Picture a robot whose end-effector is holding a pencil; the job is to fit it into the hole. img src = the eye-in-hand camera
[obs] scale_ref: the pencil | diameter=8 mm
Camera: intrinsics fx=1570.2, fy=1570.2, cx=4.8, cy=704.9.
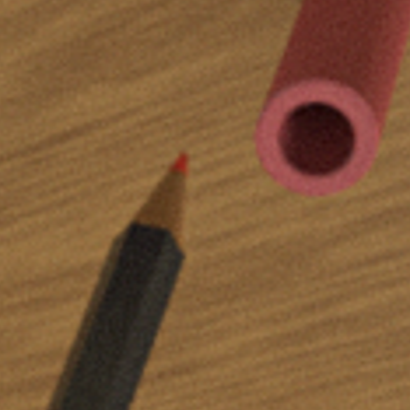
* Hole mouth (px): (315, 140)
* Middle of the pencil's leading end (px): (184, 154)
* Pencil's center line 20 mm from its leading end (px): (131, 294)
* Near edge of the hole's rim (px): (329, 105)
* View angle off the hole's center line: 27.9°
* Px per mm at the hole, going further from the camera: 8.6
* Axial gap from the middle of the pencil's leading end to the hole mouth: 8.5 mm
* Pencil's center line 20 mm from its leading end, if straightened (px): (142, 251)
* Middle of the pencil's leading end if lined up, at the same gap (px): (302, 179)
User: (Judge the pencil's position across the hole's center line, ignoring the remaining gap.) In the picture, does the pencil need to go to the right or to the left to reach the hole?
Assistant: It needs to go to the right.
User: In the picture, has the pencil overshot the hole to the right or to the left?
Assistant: It has overshot to the left.
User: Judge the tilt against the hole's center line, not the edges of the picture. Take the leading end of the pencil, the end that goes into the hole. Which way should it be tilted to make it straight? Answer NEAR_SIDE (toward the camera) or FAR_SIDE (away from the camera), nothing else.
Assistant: FAR_SIDE
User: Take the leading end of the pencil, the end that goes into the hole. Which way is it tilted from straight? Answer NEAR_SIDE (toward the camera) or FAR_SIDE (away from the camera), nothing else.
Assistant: NEAR_SIDE
